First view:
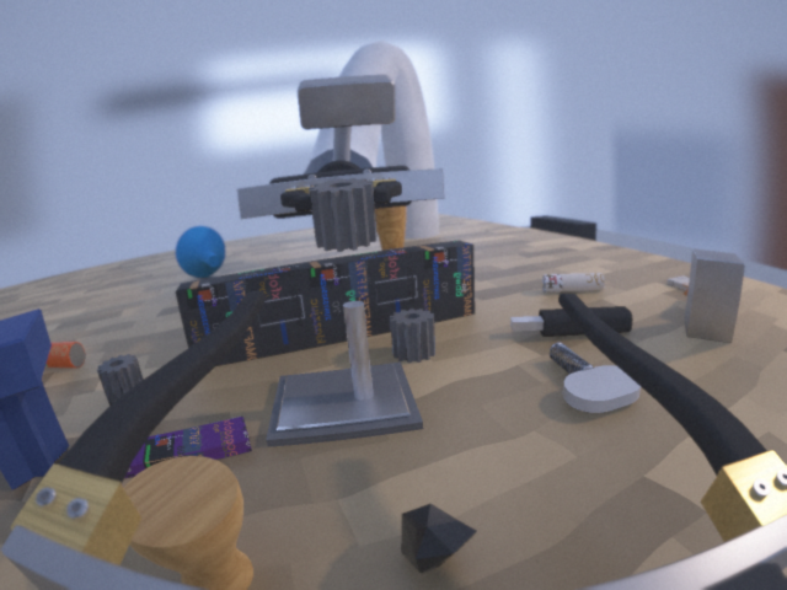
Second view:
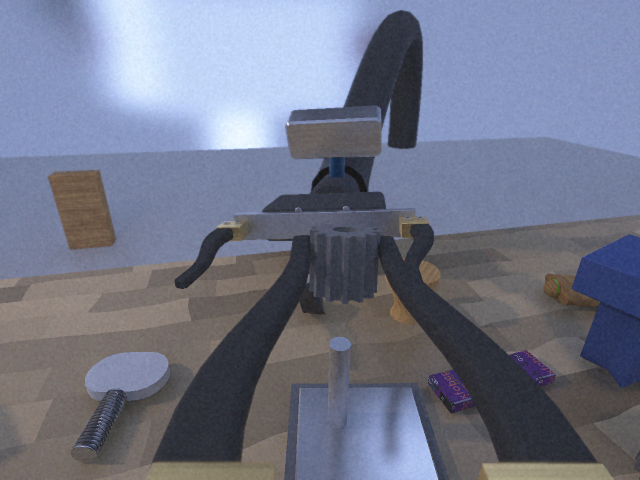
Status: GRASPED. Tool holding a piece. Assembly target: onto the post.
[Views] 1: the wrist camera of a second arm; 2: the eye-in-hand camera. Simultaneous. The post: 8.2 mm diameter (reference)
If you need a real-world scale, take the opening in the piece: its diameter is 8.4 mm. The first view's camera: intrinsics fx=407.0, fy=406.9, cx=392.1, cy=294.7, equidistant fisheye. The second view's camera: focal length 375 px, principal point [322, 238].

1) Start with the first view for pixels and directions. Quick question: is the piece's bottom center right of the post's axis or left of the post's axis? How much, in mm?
Left, 0.2 mm
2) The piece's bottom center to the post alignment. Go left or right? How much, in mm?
Right, 0.2 mm
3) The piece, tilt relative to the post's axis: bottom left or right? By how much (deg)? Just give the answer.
Right, 1 degree
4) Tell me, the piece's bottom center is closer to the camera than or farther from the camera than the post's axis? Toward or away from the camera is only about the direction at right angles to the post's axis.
Farther
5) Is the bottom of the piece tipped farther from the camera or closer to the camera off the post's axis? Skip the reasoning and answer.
Farther
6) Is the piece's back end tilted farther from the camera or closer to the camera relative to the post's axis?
Closer
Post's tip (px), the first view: [353, 304]
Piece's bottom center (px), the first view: [346, 240]
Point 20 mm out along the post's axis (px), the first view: [348, 254]
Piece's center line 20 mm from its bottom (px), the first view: [341, 189]
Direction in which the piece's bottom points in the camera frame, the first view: [0.06, 0.89, 0.46]
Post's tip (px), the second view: [340, 343]
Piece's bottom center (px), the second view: [342, 289]
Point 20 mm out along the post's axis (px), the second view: [341, 299]
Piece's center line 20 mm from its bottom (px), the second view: [344, 234]
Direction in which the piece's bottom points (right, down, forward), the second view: [-0.02, 0.97, 0.24]
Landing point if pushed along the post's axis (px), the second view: [340, 346]
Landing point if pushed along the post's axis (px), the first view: [352, 303]
